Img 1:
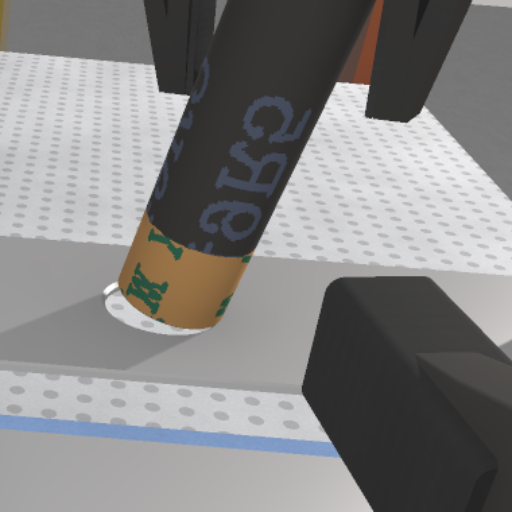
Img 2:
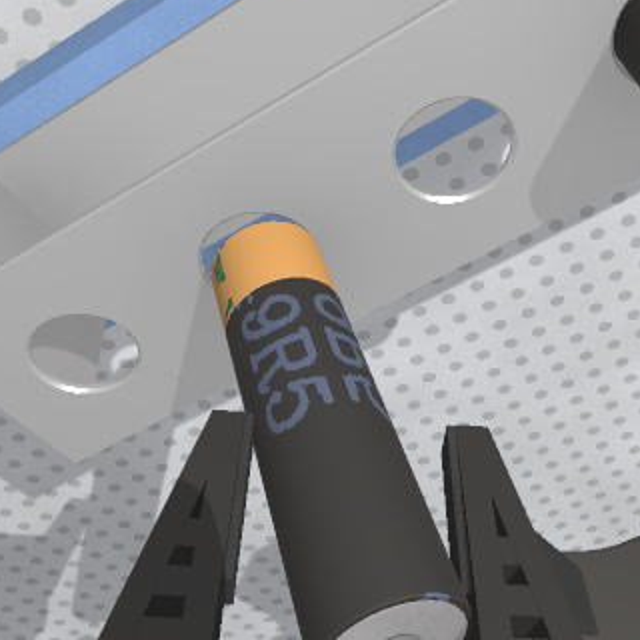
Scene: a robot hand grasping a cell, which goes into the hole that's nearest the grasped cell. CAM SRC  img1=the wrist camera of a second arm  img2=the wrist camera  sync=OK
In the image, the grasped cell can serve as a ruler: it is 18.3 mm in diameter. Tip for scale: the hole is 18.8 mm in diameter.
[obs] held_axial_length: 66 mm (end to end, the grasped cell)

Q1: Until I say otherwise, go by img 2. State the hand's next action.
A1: Tilt the cell's back end 11° to the left, pivoting on its tip. Move the cell 1 mm to the left. Then push it straight in.
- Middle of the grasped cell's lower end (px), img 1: (169, 297)
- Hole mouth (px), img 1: (160, 304)
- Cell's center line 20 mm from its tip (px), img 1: (215, 193)
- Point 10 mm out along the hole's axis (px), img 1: (171, 251)
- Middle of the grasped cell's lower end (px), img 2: (265, 264)
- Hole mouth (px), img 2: (258, 259)
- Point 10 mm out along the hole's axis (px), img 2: (259, 301)
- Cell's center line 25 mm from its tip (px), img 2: (302, 374)
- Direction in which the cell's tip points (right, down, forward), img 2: [-0.28, -0.53, 0.80]
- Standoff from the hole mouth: 2 mm
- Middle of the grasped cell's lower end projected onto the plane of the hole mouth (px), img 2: (265, 258)
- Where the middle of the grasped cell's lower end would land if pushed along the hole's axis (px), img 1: (167, 306)
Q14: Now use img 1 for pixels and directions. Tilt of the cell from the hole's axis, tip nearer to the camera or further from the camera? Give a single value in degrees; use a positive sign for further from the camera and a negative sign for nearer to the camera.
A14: 3
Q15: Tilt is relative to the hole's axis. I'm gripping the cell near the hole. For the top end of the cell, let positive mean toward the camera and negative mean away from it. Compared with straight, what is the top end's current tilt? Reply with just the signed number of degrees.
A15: 3
